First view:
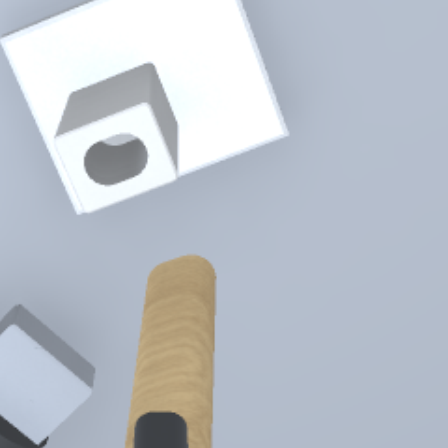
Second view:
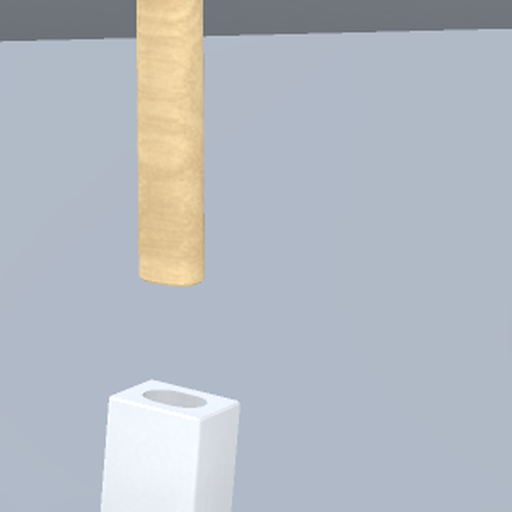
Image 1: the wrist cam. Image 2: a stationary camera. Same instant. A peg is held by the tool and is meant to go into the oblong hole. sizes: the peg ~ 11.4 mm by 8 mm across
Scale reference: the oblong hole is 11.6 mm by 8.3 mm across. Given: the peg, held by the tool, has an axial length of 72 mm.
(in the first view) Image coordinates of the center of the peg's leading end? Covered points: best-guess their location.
(181, 279)
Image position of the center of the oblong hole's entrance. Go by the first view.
(115, 159)
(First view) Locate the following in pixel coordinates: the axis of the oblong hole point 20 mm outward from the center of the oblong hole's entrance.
(109, 194)
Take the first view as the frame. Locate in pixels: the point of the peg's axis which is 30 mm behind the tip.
(174, 372)
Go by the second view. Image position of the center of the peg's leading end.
(171, 279)
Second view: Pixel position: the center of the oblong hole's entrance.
(174, 398)
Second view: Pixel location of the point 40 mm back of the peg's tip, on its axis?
(170, 44)
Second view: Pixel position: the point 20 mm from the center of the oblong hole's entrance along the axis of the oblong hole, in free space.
(183, 286)
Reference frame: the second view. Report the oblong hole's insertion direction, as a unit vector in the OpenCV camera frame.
[-0.06, 0.98, 0.17]
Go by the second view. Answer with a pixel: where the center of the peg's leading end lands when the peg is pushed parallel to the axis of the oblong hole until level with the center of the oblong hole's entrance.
(160, 426)
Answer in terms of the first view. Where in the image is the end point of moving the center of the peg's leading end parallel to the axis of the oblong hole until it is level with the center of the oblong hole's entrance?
(181, 227)
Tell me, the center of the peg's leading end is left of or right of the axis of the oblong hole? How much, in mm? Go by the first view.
Right, 13 mm
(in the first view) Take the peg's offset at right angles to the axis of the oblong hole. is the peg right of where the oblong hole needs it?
yes
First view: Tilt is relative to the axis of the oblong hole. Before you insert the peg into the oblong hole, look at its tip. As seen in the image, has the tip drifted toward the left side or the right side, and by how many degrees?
The right side, 2 degrees
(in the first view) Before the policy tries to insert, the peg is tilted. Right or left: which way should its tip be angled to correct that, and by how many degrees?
Left, 2 degrees
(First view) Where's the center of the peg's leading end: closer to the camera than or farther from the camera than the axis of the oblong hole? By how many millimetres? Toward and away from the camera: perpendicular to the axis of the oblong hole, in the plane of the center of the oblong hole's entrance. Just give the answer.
Farther, 12 mm
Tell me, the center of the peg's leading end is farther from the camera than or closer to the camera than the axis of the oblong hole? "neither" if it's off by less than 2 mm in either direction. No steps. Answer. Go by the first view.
Farther
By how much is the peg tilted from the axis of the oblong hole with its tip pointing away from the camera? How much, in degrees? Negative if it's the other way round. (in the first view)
-5
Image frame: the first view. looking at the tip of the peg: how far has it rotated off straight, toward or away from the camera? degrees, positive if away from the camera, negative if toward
-5°
